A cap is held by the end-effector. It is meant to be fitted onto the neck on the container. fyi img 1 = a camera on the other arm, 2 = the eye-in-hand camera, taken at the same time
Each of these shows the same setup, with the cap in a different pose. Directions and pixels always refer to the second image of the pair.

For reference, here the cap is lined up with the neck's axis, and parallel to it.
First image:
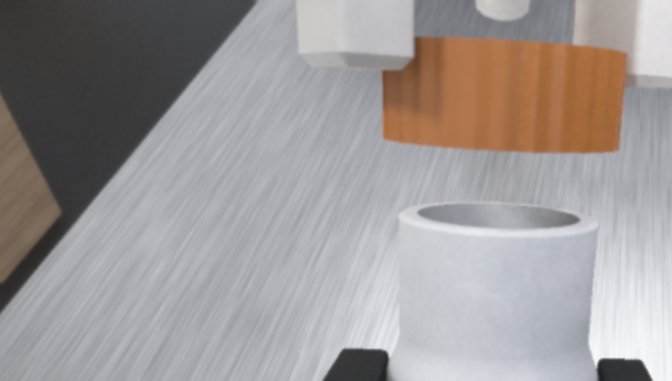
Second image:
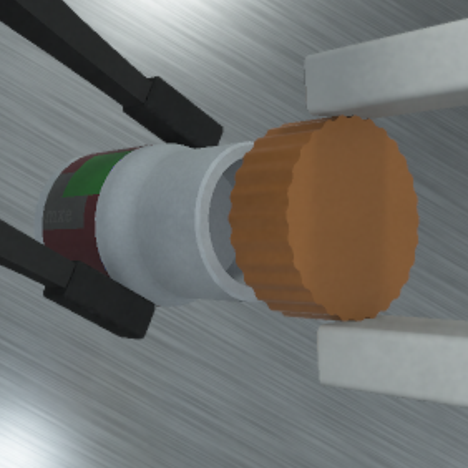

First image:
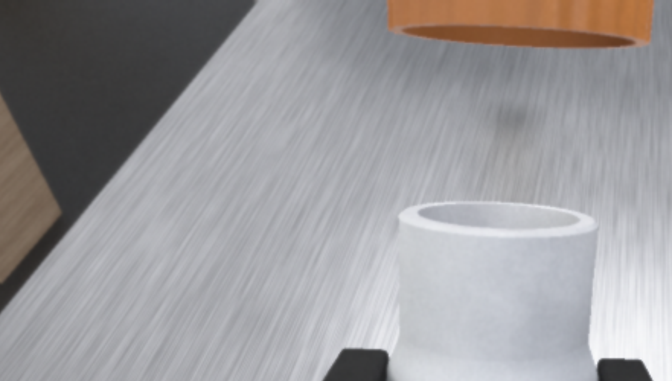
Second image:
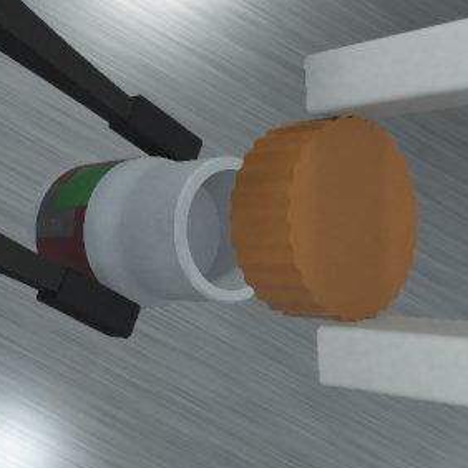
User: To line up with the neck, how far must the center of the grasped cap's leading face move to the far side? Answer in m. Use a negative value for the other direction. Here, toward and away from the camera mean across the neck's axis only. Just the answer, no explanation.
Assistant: 0.0072
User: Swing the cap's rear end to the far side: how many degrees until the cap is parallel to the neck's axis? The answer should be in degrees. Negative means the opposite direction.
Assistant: -1
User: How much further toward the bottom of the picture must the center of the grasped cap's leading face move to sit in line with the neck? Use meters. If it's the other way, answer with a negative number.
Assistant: 0.0016
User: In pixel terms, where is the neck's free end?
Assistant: [232, 229]
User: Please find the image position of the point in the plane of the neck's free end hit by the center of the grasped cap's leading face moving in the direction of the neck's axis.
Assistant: [208, 223]

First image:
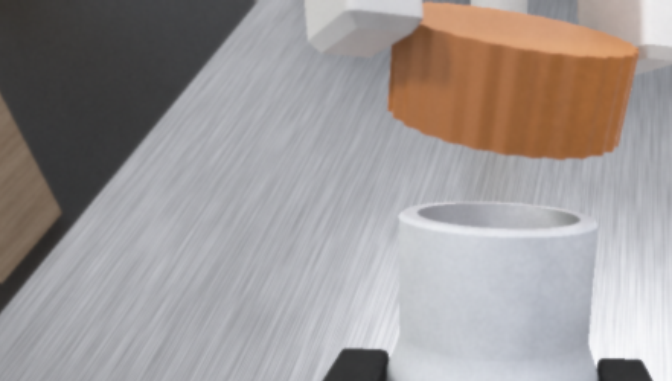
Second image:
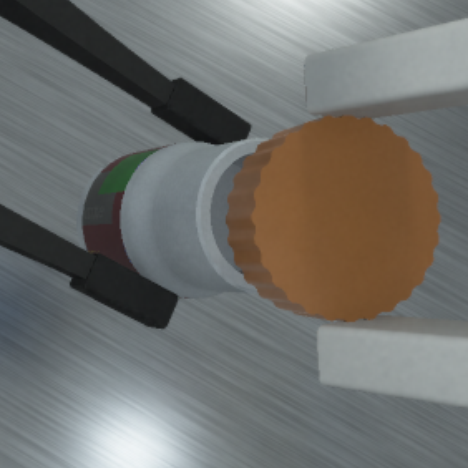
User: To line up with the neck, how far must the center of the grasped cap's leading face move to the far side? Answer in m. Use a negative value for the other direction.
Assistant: -0.0018
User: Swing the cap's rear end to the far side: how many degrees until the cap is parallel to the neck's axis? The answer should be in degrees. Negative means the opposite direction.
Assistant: 13
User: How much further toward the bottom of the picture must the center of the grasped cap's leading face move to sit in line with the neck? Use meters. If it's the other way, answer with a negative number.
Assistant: -0.0015
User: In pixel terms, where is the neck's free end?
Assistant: [265, 215]
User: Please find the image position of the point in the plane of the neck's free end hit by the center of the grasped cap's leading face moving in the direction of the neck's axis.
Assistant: [272, 222]
